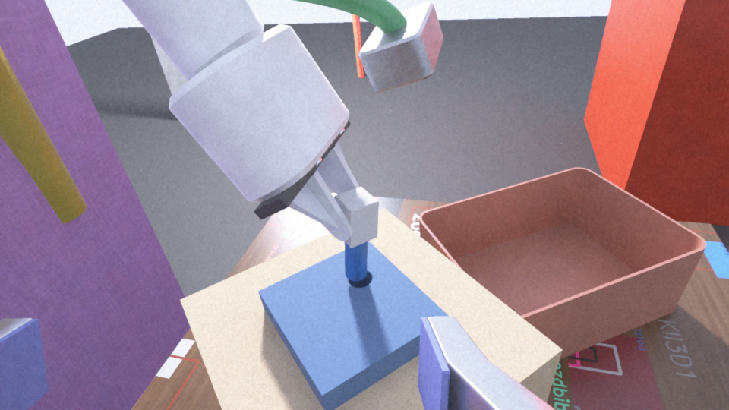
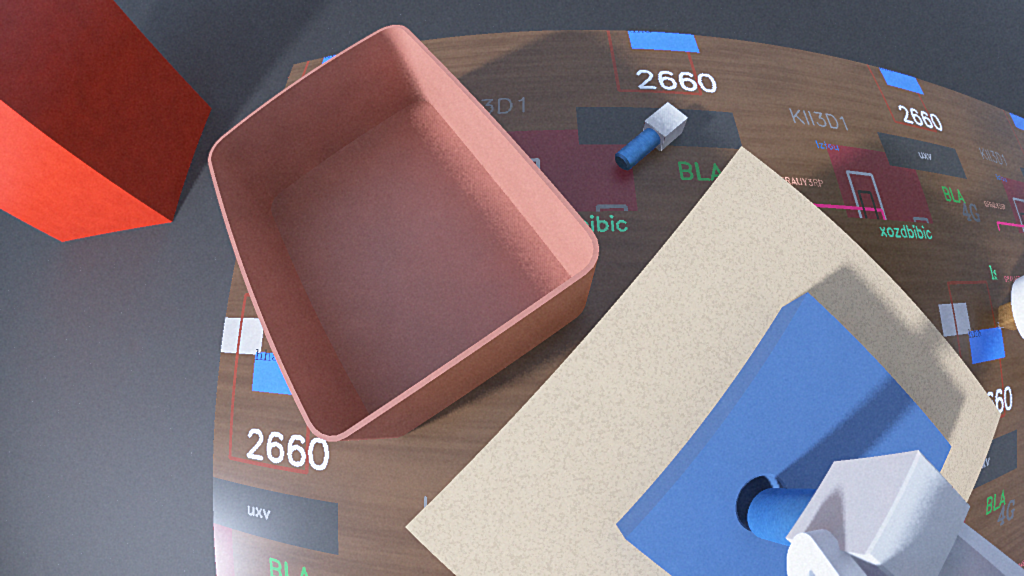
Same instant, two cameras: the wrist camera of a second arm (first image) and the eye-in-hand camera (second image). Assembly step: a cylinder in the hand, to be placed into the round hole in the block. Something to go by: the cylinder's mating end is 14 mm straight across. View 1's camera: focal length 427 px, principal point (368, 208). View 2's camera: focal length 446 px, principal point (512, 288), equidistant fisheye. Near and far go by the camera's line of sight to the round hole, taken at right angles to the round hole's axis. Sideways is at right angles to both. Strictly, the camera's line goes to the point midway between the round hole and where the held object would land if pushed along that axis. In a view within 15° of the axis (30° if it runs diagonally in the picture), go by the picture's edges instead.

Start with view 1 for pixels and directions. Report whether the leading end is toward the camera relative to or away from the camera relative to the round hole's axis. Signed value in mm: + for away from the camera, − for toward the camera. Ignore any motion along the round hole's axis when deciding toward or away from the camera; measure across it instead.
+0.6

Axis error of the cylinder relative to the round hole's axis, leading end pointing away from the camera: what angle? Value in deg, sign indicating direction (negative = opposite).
+1

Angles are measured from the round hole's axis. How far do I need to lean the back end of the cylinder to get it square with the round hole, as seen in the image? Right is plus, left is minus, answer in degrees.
-6°

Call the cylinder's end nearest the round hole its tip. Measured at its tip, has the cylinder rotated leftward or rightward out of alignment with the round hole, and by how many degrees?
Leftward, 6°
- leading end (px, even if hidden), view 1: (355, 274)
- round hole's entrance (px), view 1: (360, 278)
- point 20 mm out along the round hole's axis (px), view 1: (357, 255)
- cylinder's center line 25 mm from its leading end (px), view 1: (356, 245)
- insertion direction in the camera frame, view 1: [0.08, 0.81, 0.58]
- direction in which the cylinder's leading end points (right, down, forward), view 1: [-0.02, 0.80, 0.59]
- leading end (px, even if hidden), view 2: (768, 513)
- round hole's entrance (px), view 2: (762, 503)
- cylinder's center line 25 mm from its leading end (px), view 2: (816, 520)
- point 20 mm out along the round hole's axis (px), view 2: (798, 514)
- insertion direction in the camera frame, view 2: [0.09, 0.29, 0.95]
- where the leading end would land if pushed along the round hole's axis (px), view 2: (763, 511)
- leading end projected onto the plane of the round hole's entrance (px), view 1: (356, 278)
